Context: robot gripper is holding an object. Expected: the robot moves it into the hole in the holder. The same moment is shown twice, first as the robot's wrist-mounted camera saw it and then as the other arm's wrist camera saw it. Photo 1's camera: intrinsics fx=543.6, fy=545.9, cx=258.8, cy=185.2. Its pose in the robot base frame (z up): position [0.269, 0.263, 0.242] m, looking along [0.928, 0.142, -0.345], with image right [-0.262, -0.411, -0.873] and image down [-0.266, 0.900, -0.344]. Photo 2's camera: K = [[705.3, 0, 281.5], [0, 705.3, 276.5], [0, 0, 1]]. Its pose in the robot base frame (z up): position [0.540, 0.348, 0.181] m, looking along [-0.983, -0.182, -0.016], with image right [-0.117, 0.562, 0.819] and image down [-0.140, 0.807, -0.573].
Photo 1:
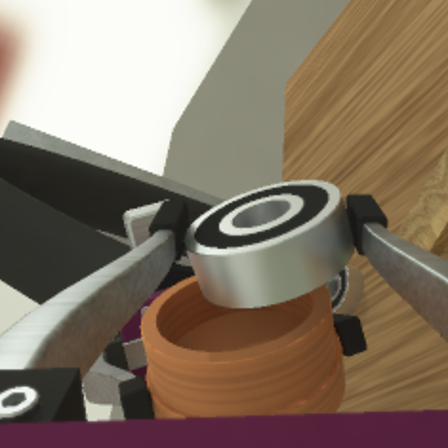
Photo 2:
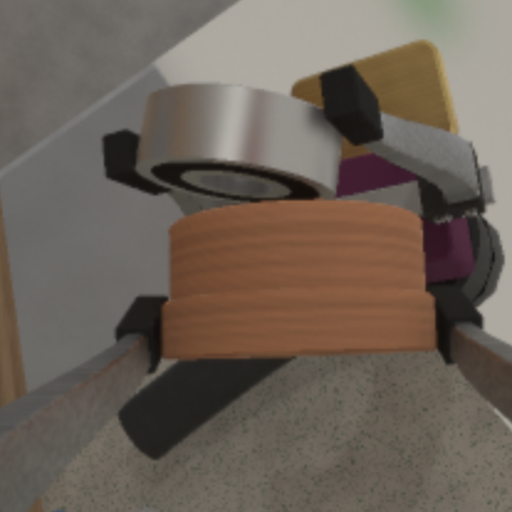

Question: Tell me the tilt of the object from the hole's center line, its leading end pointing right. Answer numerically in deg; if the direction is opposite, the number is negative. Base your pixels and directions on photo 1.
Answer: +10
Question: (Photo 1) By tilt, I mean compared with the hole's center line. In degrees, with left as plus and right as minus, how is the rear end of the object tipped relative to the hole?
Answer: +10°
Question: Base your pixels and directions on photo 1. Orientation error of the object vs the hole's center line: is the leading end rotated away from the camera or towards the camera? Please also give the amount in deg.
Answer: Away, 1 degree
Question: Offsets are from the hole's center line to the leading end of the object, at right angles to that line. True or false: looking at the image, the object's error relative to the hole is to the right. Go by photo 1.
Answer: True
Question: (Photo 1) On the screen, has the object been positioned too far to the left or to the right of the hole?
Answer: It has been positioned too far to the right.
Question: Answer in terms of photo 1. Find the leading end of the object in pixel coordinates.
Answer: (276, 261)
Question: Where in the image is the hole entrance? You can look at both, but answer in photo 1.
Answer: (235, 304)
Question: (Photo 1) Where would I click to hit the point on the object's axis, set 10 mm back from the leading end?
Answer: (265, 228)
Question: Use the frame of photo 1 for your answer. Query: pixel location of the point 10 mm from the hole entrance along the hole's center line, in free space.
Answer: (230, 270)
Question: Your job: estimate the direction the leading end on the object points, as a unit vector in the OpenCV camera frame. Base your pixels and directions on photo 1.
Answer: [0.29, 0.91, 0.30]
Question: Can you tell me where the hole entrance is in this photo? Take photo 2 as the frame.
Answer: (294, 228)
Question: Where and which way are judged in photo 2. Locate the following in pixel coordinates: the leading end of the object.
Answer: (236, 185)
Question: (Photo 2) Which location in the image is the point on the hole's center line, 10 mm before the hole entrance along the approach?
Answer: (293, 180)
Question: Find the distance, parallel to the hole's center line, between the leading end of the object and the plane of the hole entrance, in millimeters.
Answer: 10 mm
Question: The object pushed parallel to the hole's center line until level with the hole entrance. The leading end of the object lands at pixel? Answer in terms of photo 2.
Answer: (237, 232)
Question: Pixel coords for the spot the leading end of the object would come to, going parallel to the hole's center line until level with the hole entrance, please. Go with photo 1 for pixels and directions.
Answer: (281, 296)
